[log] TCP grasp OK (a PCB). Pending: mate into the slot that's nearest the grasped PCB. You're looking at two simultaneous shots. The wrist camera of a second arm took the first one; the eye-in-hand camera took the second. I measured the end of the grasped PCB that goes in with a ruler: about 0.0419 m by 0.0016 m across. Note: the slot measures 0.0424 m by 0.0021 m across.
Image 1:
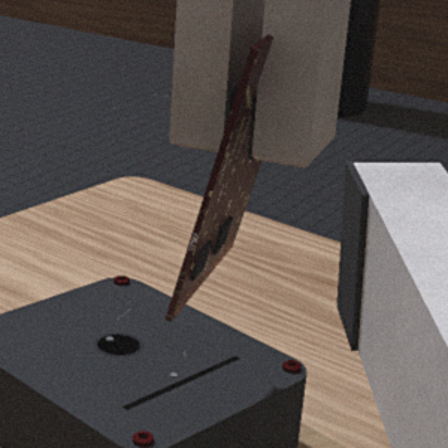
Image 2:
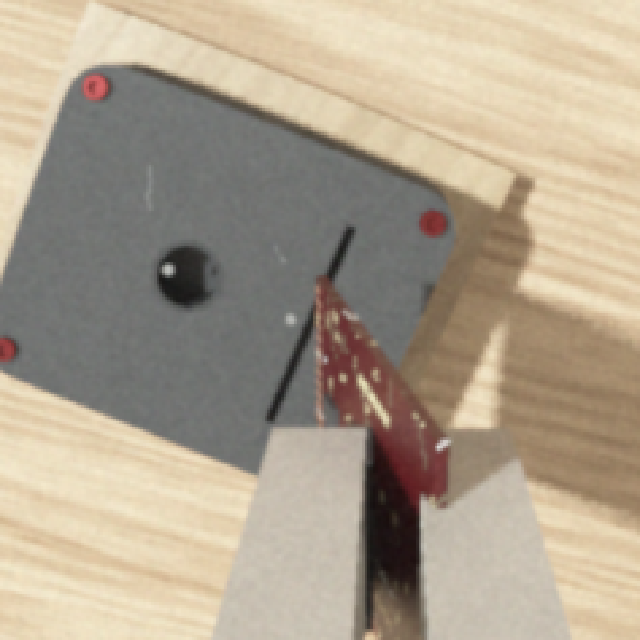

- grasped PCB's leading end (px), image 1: (200, 281)
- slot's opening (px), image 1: (183, 381)
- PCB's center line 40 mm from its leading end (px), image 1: (246, 141)
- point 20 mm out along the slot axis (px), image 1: (188, 313)
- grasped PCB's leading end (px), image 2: (322, 396)
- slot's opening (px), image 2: (309, 326)
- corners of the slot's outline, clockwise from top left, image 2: (346, 224), (357, 228), (273, 424), (264, 420)
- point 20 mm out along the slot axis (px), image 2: (302, 351)
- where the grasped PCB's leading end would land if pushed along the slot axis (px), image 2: (330, 349)
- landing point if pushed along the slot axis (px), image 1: (191, 393)
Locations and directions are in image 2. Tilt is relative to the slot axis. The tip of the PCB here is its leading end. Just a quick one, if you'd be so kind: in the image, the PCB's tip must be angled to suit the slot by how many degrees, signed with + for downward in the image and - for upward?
+4.8°
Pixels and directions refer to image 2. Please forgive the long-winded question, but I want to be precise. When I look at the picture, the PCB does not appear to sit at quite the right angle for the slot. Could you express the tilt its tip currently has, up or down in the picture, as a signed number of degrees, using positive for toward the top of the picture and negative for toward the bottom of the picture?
+4.8°
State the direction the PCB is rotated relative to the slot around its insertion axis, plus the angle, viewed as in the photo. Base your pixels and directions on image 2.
counterclockwise, 23.4°
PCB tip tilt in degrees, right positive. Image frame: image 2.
-13.9
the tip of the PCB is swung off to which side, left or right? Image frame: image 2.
left
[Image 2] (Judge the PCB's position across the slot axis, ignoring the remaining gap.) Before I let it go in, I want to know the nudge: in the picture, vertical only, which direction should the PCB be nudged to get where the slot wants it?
Up
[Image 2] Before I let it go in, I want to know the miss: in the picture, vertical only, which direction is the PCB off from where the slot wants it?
Down
